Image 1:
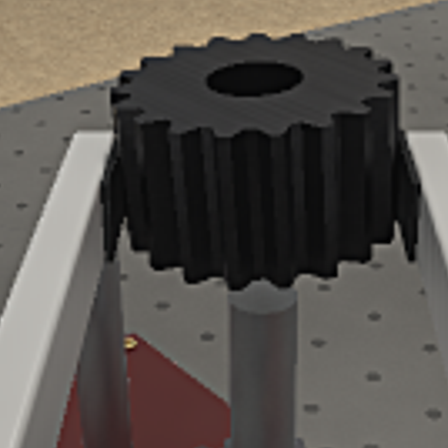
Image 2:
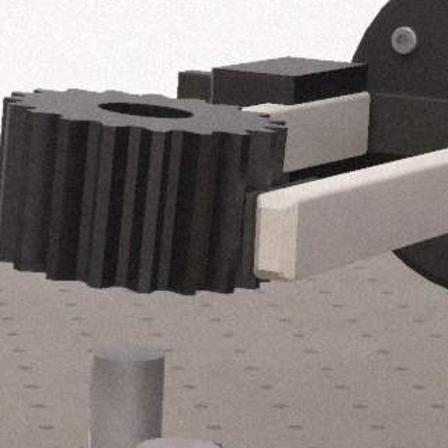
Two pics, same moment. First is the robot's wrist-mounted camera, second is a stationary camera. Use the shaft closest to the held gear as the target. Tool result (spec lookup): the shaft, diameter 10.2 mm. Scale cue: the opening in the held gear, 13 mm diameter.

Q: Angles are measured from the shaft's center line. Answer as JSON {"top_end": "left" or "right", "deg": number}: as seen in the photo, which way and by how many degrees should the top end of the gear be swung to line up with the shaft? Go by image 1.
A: {"top_end": "right", "deg": 3}

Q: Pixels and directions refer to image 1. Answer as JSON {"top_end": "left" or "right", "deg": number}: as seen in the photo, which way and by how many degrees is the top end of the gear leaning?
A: {"top_end": "left", "deg": 3}

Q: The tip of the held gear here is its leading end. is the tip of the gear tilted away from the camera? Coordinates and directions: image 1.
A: yes

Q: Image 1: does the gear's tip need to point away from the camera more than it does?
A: no

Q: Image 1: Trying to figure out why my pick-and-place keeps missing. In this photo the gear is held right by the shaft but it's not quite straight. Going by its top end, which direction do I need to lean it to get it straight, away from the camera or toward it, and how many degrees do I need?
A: Away from the camera, 2°
